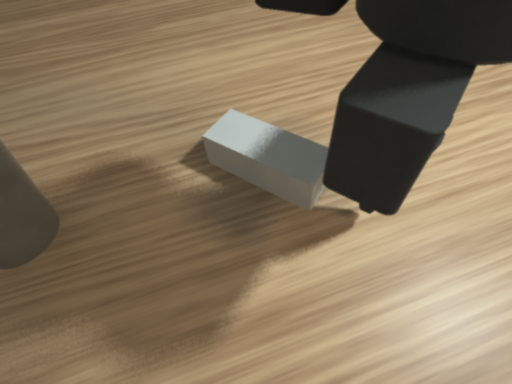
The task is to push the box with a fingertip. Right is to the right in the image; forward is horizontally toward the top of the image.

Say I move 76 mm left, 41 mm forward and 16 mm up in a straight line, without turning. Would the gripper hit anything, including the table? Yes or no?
Yes
